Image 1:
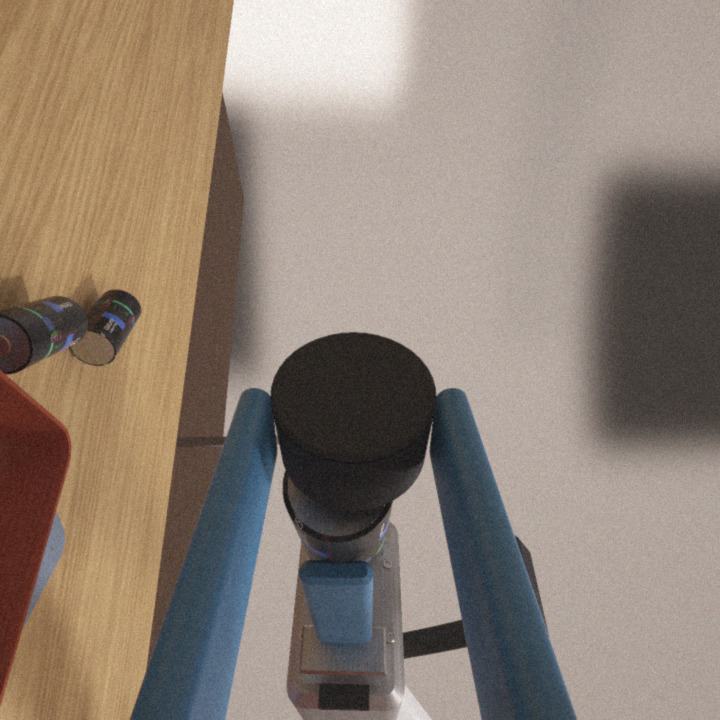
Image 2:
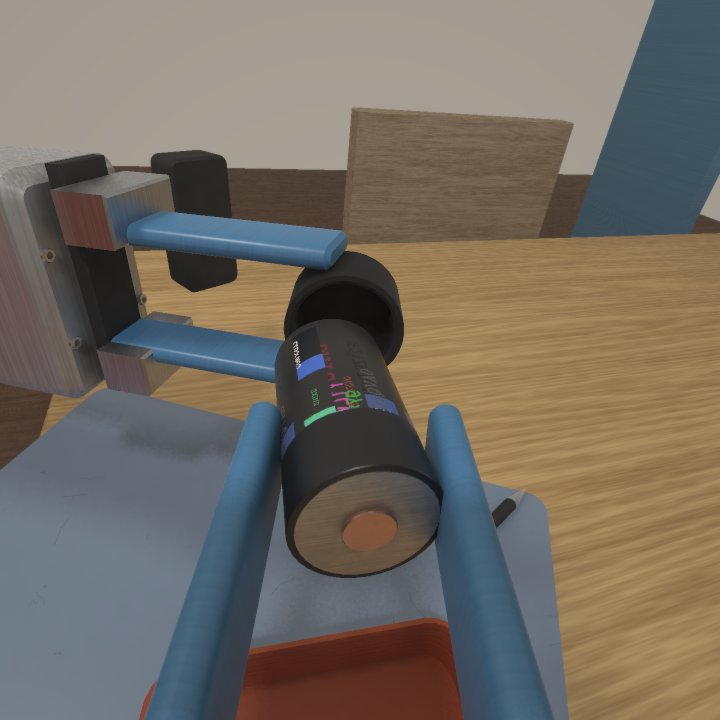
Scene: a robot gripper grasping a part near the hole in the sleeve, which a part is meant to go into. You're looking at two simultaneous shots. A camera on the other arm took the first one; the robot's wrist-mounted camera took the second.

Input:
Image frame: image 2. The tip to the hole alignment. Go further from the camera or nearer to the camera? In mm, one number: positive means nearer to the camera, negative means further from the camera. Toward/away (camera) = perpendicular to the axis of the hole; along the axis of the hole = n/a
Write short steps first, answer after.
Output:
Image 2: tip at (328, 366), hole at (343, 332)
Image 1: tip at (338, 482), hole at (353, 442)
Let g be the gap along the axis, d the offset away from image 2's camera, and s the offset to the right in image 2
s ≈ -4.0 mm
In image 2 it looks 10.7 mm out along the axis: 0.48 g + 0.88 d + 0.02 s = 10.7
In image 1 it looks -4.3 mm across the axis (right is positive): -1.0 d - 0.06 s = -4.3
Solving: g = 14.1 mm, d = 4.5 mm
So: 4.5
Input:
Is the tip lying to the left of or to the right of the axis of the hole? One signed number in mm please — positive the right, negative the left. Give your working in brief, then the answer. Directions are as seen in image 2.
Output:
Tip at (328, 366), hole at (343, 332)
Gap along the axis ≈ 14.3 mm
Pushed straight in, it lands at (330, 343)
Its miss has a component of 12.1 px to the left
Scale that way ≈ 3.0 px/mm
Offset = 12.1 / 3.0 = 4.0 mm
So: -4.0
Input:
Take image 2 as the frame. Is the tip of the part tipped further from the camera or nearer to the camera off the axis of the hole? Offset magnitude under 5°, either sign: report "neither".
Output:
neither
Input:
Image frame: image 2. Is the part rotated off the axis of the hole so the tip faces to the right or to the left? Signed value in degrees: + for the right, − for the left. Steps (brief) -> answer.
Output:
Tip at (328, 366)
50 mm back along its center line: (358, 486)
If it were straight, that would be at (315, 489)
The difference has a component of 43.0 px to the right
At about 4.57 px/mm, that's 43.0 / 4.57 = 9.4 mm
Its tail end leans asin(9.4 / 50) = 11° that way, so its tip points to the left
So: -11
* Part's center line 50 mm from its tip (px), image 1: (343, 525)
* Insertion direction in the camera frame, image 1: [0.00, -0.70, -0.71]
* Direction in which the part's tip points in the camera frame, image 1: [-0.01, -0.56, -0.83]
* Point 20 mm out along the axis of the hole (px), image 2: (341, 364)
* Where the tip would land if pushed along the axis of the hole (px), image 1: (337, 456)
